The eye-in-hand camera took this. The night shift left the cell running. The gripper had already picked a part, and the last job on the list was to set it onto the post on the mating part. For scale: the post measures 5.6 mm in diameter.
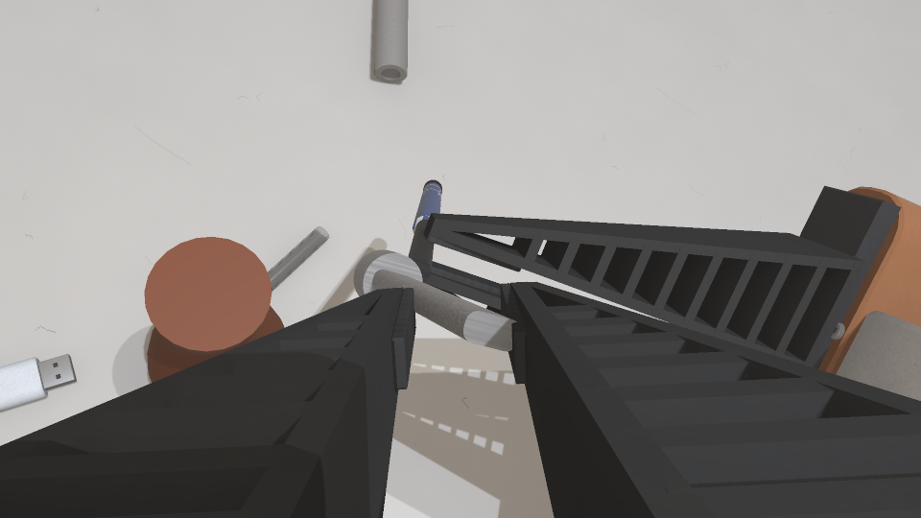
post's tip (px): (417, 270)
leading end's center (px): (381, 278)
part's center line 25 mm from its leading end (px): (416, 294)
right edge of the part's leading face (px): (409, 277)
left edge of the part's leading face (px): (353, 279)
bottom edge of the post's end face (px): (418, 283)
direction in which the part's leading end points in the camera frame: [-0.34, -0.09, 0.94]
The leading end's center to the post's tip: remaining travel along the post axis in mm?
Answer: Unclear when looking along the axis: probably 0 to 6 mm. A side view would help.
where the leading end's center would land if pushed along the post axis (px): (383, 274)
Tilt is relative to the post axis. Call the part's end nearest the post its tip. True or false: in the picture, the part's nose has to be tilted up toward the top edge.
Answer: True
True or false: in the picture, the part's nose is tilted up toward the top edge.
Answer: False
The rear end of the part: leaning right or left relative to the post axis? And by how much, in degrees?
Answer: right, 19 deg
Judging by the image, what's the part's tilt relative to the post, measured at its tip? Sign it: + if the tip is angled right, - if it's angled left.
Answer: -19°
